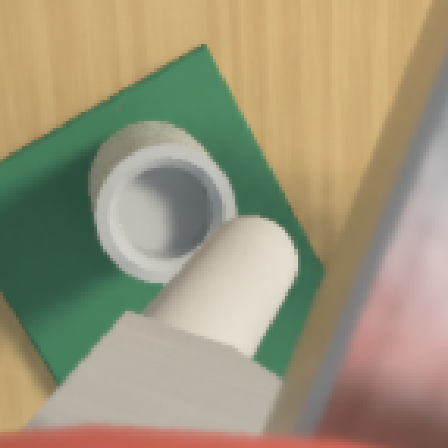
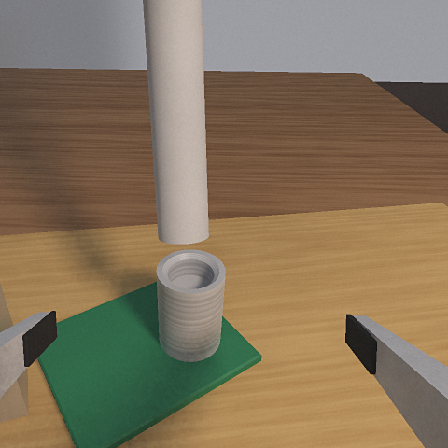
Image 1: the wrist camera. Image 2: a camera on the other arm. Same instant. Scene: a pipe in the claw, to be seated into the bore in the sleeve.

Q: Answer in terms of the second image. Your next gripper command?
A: Tilt the pipe's tail end 3° right and 18° toward the camera, pivoting on its tip. Move the pipe 2.8 mm right and 12.8 mm away from the camera. Then guide it straight in.
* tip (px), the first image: (249, 262)
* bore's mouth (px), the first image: (166, 215)
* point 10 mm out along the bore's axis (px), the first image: (171, 225)
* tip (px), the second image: (183, 236)
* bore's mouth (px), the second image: (191, 269)
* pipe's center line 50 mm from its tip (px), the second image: (175, 74)
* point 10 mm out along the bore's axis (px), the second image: (191, 249)
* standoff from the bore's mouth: 24.4 mm
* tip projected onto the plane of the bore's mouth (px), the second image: (183, 292)
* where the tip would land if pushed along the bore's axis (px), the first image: (231, 234)
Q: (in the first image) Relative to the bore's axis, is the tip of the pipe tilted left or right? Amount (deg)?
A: right, 18°
